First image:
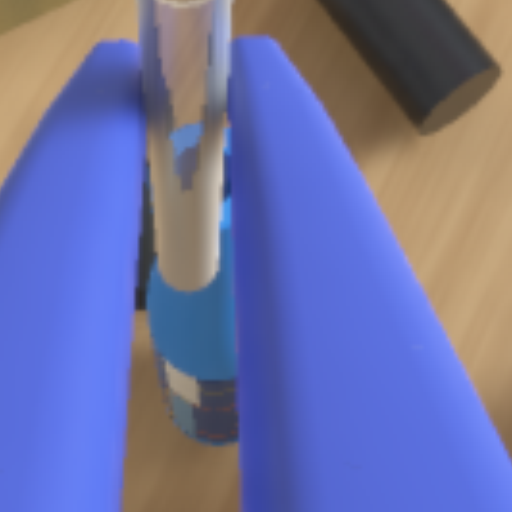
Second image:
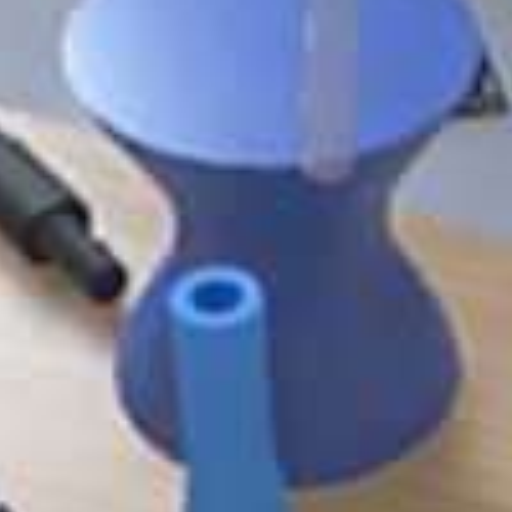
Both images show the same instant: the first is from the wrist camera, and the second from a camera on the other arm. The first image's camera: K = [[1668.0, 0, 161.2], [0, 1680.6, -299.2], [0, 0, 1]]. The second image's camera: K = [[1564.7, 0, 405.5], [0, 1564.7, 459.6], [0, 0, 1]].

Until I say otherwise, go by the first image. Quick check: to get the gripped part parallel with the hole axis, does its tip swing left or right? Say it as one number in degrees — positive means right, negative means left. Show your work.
Tip at (187, 260)
50 mm back along its center line: (185, 133)
If it were straight, that would be at (171, 100)
The difference has a component of 12.2 px right
At about 11.07 px/mm, that's 12.2 / 11.07 = 1.1 mm
Its top leans asin(1.1 / 50) = 1° that way, so its tip points left
Answer: 1
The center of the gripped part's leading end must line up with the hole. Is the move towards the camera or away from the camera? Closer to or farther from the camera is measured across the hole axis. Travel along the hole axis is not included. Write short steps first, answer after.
The first image: tip at (187, 260), hole at (203, 175)
The second image: tip at (326, 167), hole at (215, 296)
Let g be the gap along the axis, d the offset away from the first image's camera, and s the offset to the right in the first image
s ≈ -2.8 mm
In the first image it looks -9.2 mm out along the axis: 0.32 g + 0.95 d + 0.02 s = -9.2
In the second image it looks 18.0 mm out along the axis: 0.75 g - 0.06 d + 0.66 s = 18.0
Solving: g = 25.0 mm, d = -18.1 mm
Answer: away
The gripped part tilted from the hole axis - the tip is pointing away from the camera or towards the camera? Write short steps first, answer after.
Tip at (187, 260)
50 mm back along its center line: (185, 133)
If it were straight, that would be at (171, 100)
The difference has a component of 33.5 px towards the camera
At about 10.77 px/mm, that's 33.5 / 10.77 = 3.1 mm
Its top leans asin(3.1 / 50) = 4° that way, so its tip points away from the camera
Answer: away
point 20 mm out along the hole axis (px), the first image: (199, 122)
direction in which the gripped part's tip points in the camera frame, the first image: [0.02, 0.51, 0.86]
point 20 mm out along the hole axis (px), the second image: (206, 198)
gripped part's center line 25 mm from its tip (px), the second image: (333, 18)
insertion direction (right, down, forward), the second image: [-0.02, 0.67, 0.74]
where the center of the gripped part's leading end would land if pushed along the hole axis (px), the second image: (329, 293)
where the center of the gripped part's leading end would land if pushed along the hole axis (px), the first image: (194, 317)
